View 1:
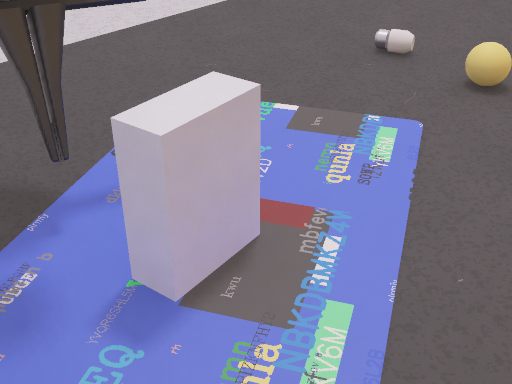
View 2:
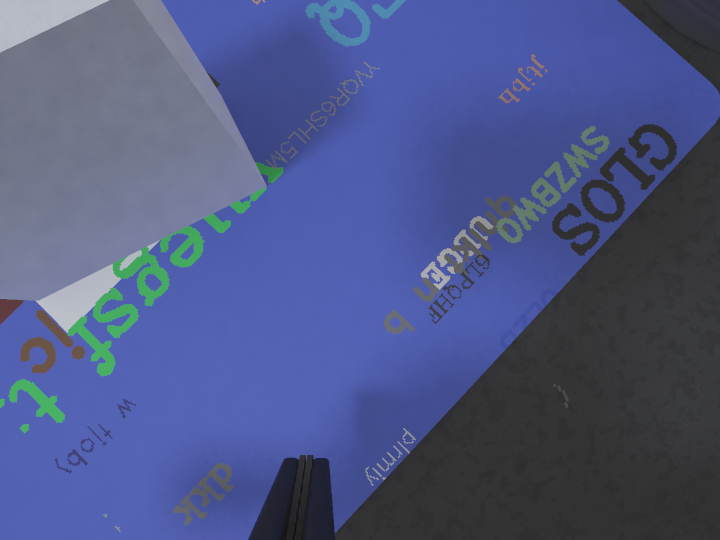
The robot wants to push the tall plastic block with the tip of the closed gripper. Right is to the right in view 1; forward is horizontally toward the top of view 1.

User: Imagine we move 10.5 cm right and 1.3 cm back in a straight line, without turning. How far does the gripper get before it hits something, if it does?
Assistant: About 6.9 cm
